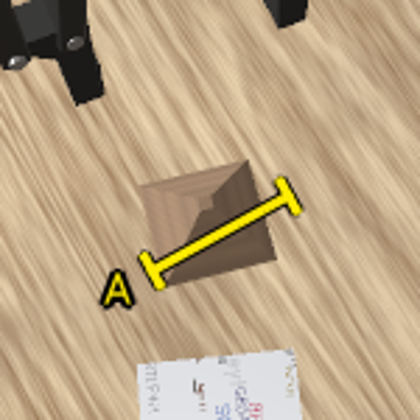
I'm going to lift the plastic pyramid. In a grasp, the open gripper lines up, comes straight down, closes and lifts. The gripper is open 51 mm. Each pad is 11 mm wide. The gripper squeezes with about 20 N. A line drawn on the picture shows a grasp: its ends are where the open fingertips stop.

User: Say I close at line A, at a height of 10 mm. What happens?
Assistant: It slips out of the fingers as they lift.
